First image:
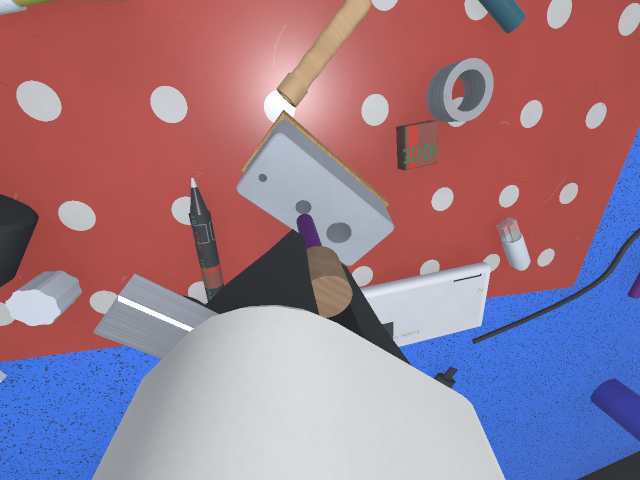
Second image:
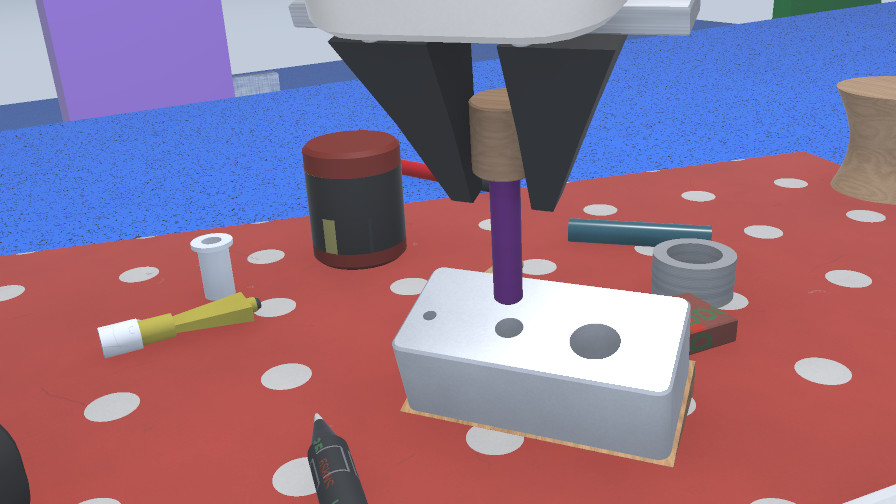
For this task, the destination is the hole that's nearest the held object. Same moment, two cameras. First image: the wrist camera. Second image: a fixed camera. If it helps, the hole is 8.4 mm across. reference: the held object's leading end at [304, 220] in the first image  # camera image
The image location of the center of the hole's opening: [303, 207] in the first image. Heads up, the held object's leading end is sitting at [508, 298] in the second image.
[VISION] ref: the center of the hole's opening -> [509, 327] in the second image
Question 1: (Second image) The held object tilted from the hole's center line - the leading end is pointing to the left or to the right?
Left
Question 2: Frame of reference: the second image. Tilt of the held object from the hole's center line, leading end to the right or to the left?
Left
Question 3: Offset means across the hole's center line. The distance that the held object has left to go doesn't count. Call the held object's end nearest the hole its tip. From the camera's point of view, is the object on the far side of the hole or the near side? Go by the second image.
The near side
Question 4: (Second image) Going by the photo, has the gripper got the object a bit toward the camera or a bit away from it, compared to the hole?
A bit toward the camera, 1 mm.
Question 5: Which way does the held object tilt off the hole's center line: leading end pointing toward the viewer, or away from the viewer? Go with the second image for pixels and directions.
Toward
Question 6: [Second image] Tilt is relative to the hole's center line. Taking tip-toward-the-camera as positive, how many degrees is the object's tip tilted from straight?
9 degrees
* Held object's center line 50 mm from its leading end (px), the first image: [322, 282]
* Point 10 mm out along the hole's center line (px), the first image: [302, 217]
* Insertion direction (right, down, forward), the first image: [-0.02, -0.58, 0.81]
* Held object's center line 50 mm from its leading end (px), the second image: [503, 130]
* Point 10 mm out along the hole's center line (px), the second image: [505, 302]
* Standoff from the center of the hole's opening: 12 mm
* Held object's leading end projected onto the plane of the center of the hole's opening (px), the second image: [513, 328]
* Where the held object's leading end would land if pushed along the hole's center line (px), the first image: [305, 208]
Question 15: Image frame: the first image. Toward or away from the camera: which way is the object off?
Away from the camera
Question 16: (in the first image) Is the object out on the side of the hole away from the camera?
Yes
